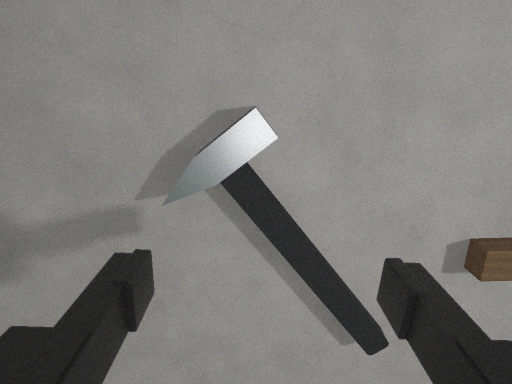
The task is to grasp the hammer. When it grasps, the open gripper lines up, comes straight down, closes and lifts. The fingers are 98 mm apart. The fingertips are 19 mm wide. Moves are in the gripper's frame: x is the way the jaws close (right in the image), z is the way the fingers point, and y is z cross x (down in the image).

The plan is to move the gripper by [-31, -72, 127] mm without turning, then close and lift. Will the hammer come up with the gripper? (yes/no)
no

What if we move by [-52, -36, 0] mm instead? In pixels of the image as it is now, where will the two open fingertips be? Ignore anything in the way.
[12, 187] and [266, 197]

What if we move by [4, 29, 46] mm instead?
[187, 268] and [349, 274]
